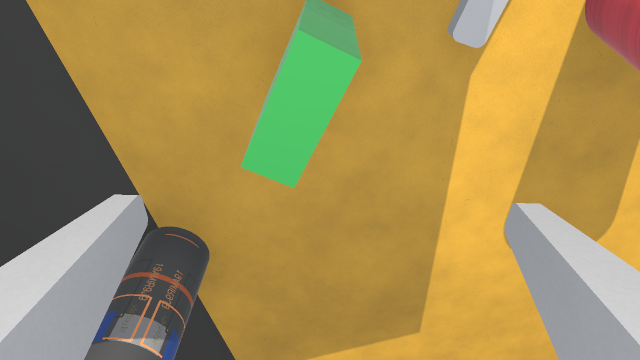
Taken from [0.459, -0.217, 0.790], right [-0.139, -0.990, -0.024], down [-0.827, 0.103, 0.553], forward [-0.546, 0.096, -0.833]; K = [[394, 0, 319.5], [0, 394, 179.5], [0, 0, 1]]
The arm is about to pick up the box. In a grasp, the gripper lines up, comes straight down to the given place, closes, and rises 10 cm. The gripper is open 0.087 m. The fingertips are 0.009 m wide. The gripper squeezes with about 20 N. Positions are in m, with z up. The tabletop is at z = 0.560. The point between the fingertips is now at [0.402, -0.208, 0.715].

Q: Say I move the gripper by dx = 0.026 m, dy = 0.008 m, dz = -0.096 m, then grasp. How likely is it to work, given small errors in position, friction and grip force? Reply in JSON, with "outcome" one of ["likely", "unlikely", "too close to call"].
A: {"outcome": "too close to call"}

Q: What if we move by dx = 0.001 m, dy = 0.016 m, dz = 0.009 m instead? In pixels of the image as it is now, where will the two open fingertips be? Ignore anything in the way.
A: [60, 235] and [449, 244]

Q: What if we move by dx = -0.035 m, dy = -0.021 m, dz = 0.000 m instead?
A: [263, 296] and [572, 304]

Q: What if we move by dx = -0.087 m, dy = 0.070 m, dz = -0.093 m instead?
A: [151, 238] and [302, 242]

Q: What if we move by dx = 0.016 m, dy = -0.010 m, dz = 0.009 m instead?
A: [144, 166] and [589, 175]

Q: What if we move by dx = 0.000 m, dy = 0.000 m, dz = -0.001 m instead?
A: [146, 204] and [506, 212]

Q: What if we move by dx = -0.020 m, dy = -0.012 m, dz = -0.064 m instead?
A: [255, 144] and [473, 149]

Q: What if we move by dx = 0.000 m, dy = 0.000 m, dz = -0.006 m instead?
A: [154, 193] and [499, 200]
